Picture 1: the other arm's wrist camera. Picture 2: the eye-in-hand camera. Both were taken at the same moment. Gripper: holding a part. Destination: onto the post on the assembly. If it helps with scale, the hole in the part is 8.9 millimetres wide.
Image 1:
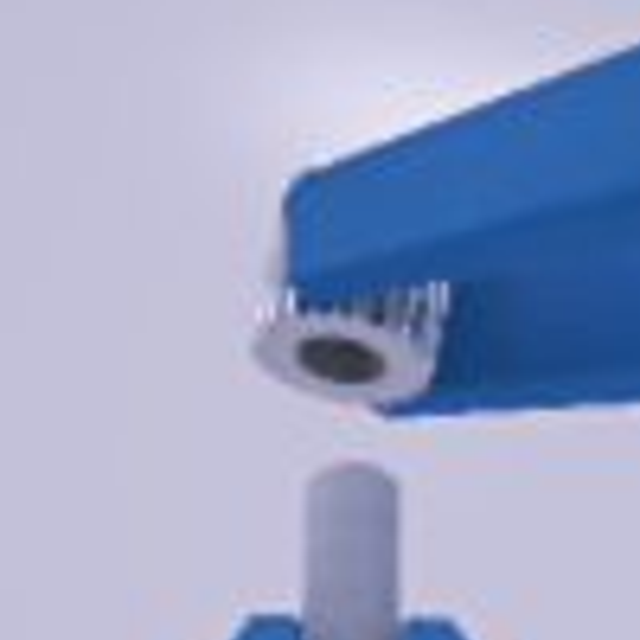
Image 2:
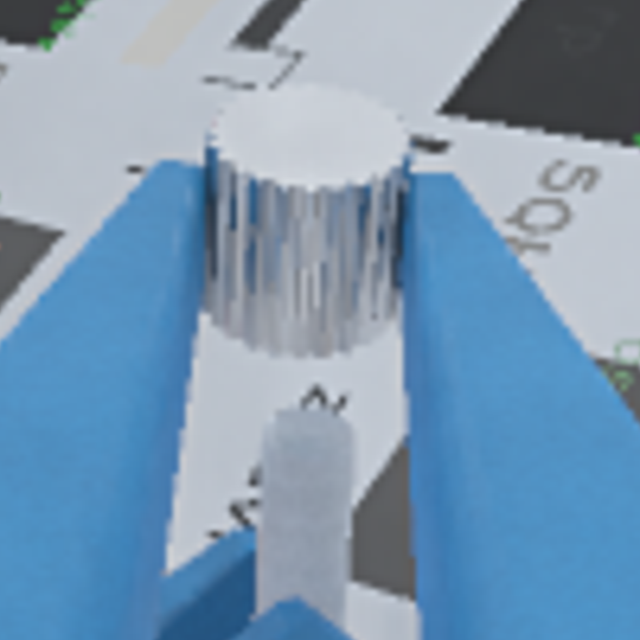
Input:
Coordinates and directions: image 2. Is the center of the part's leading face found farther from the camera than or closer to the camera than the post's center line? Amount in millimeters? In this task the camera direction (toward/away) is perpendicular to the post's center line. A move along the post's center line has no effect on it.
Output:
0.9 mm farther

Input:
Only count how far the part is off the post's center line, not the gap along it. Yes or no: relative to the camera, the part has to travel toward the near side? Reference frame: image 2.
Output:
Yes

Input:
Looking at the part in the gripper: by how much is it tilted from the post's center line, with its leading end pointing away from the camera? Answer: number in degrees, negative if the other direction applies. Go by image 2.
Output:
10
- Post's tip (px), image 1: [353, 477]
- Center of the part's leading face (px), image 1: [340, 360]
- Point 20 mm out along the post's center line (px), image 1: [355, 292]
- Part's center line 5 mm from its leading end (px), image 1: [349, 315]
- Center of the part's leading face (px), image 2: [299, 300]
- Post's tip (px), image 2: [309, 422]
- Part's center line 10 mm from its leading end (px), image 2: [305, 205]
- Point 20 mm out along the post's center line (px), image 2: [319, 219]
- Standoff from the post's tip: 11.7 mm
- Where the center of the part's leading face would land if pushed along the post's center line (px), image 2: [294, 416]
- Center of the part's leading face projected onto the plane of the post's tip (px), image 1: [338, 471]
